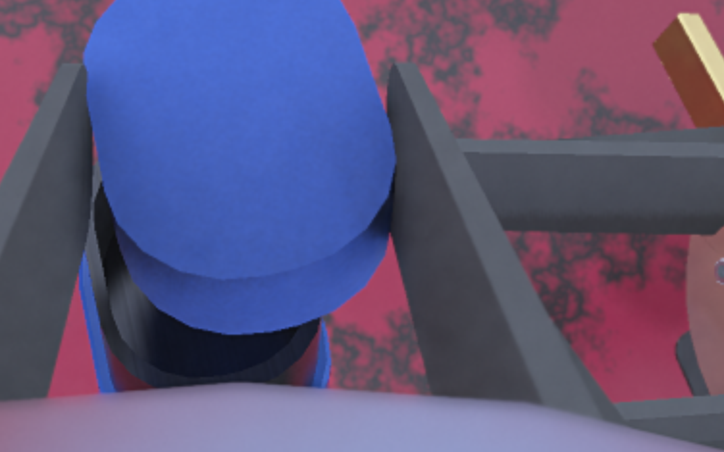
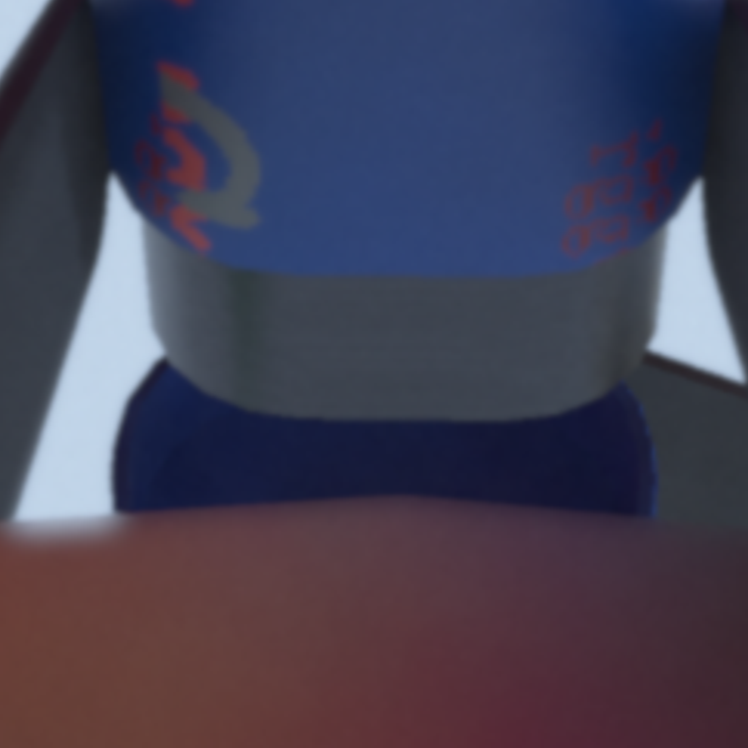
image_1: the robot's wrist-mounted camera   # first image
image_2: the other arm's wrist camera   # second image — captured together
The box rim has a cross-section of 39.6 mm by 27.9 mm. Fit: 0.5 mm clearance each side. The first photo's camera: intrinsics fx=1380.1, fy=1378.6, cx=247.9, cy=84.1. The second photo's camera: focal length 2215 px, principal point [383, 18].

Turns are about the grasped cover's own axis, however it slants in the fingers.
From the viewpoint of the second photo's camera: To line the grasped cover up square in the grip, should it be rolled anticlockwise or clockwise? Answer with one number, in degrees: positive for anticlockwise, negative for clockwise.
12
